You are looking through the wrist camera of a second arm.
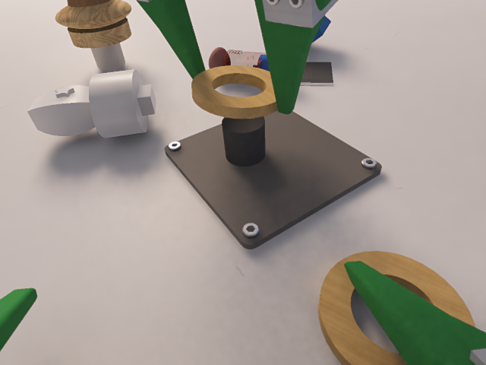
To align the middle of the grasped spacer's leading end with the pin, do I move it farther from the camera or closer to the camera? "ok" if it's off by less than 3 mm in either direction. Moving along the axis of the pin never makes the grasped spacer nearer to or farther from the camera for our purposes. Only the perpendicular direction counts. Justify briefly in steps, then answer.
Bottom at (238, 95), pin at (243, 120)
Gap along the axis ≈ 8.9 mm
Pushed straight on, it lands at (240, 111)
Its miss has a component of 9.9 px farther from the camera
Scale that way ≈ 1.04 px/mm
Offset = 9.9 / 1.04 = 9.5 mm
Answer: Closer
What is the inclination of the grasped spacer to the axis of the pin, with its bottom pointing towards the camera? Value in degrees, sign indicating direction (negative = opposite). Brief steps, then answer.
If it were straight, the grasped spacer would be seen about 63° from end-on
It's seen about 64° from end-on
Its upper end leans 64 - 63 = 1° farther from the camera, so its bottom points closer to the camera
Answer: 1
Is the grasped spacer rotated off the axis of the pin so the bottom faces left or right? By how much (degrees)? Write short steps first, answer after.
Bottom at (238, 95)
10 mm back along its center line: (239, 75)
If it were straight, that would be at (237, 75)
The difference has a component of 2.3 px right
At about 2.15 px/mm, that's 2.3 / 2.15 = 1.1 mm
Its upper end leans asin(1.1 / 10) = 6° that way, so its bottom points left
Answer: Left, 6 degrees
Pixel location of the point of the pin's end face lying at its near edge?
(244, 132)
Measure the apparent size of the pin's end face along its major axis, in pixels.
43 px
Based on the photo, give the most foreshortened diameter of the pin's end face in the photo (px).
23 px
